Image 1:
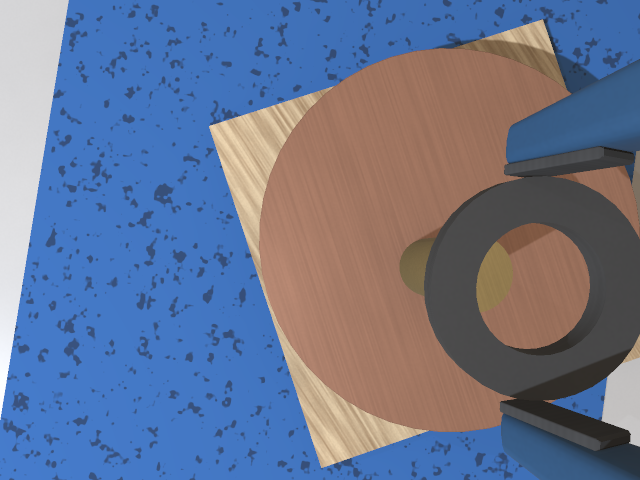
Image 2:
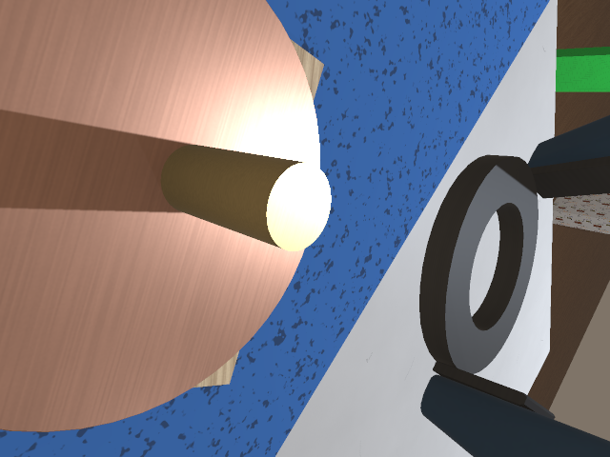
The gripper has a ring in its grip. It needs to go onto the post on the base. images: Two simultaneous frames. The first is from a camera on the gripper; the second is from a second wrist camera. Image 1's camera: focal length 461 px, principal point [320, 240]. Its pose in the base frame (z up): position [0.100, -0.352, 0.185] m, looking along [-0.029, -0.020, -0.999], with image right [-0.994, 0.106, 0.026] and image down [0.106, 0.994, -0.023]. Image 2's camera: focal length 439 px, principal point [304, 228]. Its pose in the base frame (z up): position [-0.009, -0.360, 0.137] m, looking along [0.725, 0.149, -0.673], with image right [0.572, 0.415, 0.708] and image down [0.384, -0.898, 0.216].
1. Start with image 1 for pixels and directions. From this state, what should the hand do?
Shift the ring 0.9 mm toward the top of the picture and 4.5 mm further from the camera. Then slide it straight on.
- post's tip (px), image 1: [473, 273]
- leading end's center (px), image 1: [528, 285]
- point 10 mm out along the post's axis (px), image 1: [489, 275]
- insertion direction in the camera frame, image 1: [-0.03, 0.02, 1.00]
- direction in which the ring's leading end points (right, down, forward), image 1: [-0.05, -0.02, 1.00]
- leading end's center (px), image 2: [474, 261]
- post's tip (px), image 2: [301, 207]
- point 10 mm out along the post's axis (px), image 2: [335, 216]
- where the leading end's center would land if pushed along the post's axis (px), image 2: [312, 217]
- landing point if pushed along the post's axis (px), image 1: [455, 274]

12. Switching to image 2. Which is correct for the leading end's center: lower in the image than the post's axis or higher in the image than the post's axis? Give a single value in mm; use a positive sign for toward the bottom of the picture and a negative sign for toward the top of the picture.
1.4

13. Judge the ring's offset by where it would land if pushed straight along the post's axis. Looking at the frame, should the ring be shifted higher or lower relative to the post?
Higher
